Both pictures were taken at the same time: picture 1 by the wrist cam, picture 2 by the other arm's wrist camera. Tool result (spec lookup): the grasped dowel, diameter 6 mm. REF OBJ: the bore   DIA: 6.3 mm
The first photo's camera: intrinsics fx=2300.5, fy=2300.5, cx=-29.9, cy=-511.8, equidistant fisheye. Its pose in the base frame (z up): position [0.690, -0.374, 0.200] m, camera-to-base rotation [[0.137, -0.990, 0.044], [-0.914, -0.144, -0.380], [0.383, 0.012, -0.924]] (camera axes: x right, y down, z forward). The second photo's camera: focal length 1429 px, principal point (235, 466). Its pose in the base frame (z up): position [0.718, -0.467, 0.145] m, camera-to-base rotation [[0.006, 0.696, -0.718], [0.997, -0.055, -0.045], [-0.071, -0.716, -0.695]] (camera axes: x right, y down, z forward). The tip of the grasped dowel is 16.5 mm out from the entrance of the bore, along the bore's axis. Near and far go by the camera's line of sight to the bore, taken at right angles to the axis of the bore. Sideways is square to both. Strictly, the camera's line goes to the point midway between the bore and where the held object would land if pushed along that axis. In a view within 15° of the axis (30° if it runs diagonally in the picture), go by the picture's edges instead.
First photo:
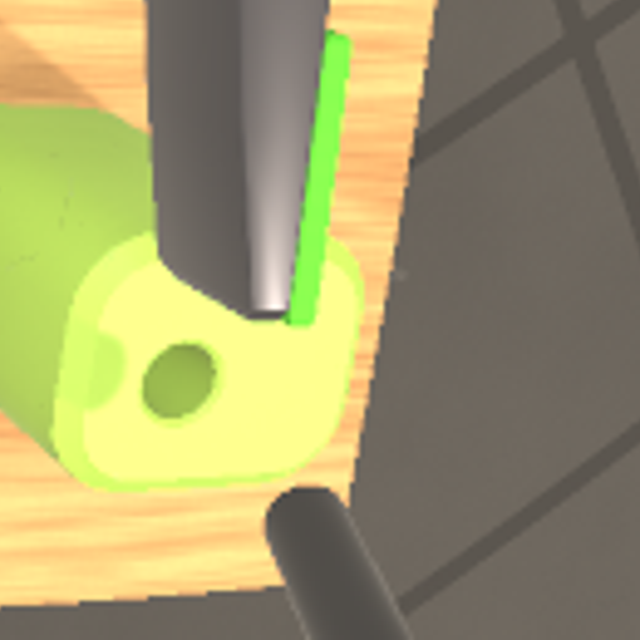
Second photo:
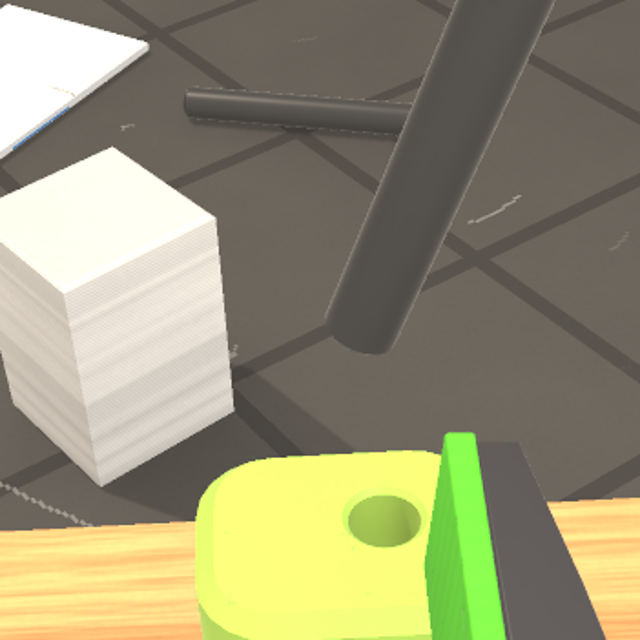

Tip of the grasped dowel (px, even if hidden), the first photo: (303, 519)
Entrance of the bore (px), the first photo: (182, 383)
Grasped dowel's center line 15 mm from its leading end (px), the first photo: (345, 609)
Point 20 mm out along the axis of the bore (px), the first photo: (317, 483)
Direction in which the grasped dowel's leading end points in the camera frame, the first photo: [-0.04, 0.03, 1.00]
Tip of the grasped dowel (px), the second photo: (357, 335)
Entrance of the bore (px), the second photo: (384, 516)
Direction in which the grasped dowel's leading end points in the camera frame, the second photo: [-0.28, 0.70, 0.66]
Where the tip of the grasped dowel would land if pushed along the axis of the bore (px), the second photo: (359, 481)
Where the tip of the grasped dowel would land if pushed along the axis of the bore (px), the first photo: (194, 435)
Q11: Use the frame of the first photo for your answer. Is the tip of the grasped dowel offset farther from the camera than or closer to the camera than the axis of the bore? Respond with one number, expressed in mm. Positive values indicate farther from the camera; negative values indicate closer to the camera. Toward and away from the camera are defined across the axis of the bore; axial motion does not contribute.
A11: +4.0
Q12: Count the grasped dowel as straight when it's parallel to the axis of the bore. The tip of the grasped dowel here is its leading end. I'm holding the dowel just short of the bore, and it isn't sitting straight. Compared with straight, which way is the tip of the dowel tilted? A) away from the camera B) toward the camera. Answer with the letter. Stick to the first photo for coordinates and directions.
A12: A
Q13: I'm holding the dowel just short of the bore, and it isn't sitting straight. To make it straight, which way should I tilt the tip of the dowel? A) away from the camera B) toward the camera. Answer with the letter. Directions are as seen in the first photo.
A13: B
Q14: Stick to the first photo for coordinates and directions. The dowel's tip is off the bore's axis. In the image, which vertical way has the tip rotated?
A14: Up
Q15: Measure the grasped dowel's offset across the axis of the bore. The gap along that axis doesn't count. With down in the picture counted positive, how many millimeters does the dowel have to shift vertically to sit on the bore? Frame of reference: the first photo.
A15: -2.6 mm
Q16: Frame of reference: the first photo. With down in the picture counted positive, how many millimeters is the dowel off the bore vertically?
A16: 2.6 mm
